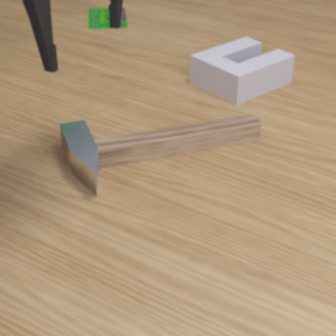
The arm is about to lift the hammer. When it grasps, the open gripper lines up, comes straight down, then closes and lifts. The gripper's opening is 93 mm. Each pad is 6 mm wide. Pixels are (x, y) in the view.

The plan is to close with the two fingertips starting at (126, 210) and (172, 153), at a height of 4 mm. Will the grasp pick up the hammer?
No.
